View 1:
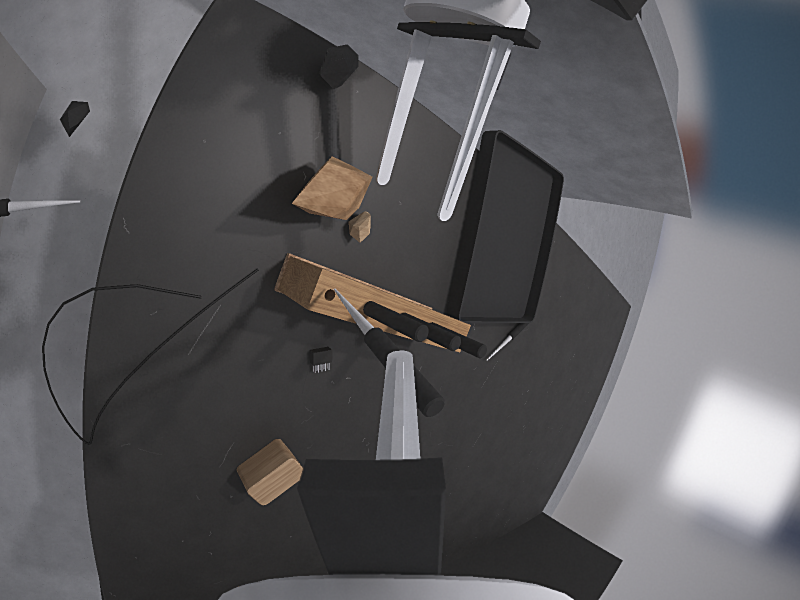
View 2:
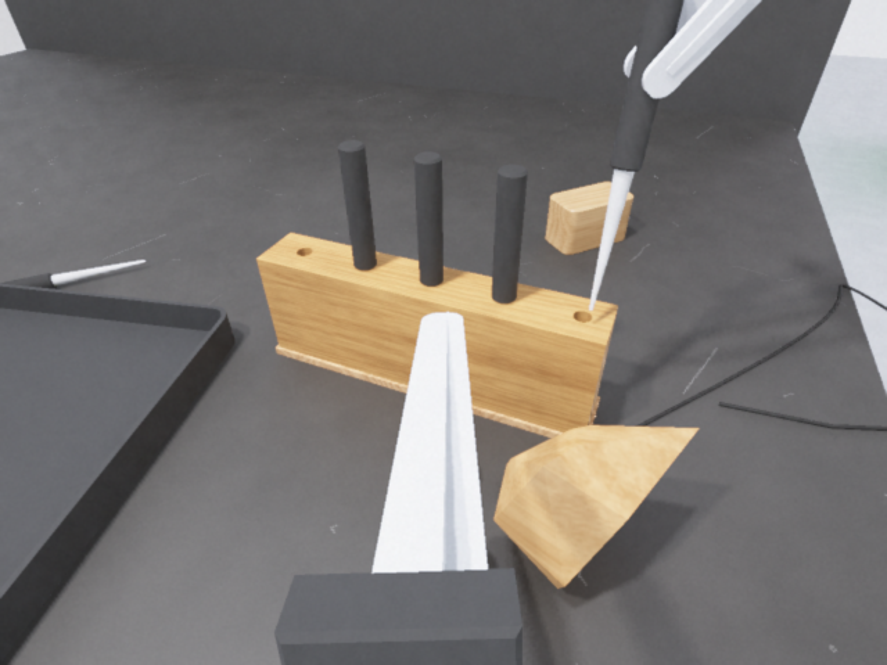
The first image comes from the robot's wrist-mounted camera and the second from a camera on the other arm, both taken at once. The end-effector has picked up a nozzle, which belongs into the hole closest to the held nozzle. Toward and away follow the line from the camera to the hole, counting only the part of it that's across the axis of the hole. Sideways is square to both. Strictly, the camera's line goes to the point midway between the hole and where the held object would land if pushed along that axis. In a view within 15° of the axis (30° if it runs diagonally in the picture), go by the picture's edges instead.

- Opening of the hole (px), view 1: [329, 295]
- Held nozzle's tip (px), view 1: [334, 289]
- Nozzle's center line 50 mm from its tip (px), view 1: [368, 330]
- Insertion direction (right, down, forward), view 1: [-0.61, -0.27, 0.74]
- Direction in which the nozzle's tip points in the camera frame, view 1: [-0.50, -0.48, 0.72]
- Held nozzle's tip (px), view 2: [591, 309]
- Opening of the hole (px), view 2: [582, 316]
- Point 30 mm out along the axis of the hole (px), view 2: [594, 254]
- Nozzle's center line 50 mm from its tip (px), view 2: [621, 182]
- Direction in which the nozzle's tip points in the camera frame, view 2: [-0.10, 0.89, 0.45]
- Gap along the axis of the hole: 8 mm
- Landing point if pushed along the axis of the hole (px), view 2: [587, 325]
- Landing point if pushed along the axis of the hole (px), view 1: [328, 286]
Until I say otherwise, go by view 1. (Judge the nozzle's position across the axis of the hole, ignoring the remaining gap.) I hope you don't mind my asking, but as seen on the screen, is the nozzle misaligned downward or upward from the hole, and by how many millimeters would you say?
Upward, 5 mm
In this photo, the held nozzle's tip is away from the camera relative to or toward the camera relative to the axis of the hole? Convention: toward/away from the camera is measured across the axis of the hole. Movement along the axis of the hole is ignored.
Toward
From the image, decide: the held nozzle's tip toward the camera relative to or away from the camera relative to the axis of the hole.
Toward
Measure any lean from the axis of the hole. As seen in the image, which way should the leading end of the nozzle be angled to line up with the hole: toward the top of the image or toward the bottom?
bottom
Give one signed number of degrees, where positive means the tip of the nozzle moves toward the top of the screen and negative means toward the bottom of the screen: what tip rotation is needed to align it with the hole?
-14
